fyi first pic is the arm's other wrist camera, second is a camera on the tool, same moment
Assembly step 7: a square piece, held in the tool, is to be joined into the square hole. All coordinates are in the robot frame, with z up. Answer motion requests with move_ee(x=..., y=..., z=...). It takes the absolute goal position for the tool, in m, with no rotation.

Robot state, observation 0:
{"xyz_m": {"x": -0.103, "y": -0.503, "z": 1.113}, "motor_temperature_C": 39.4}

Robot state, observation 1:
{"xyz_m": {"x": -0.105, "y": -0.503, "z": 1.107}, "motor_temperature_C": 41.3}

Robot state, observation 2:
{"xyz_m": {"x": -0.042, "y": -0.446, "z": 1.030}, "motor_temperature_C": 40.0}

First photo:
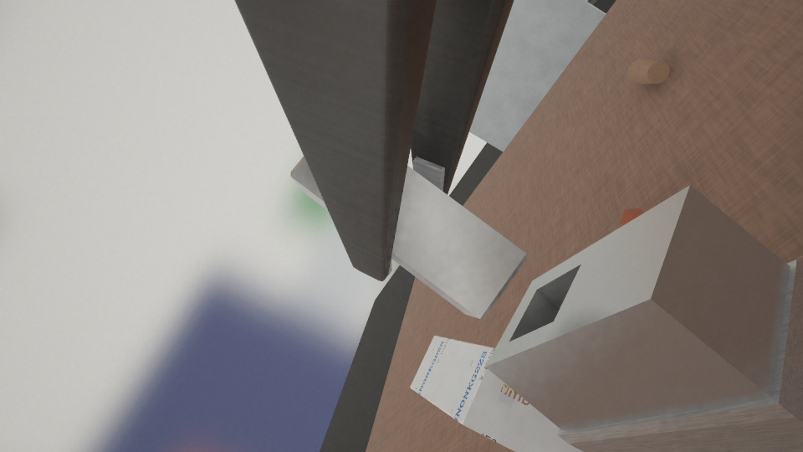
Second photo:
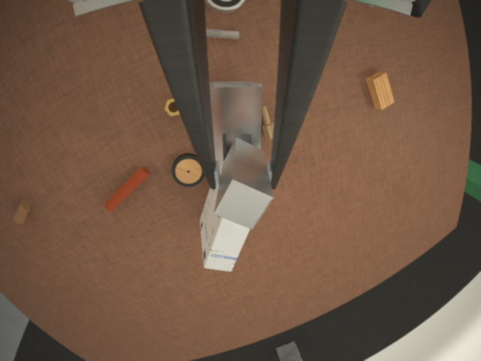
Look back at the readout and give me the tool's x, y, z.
{"x": -0.042, "y": -0.446, "z": 1.030}
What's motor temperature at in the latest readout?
40.0 C
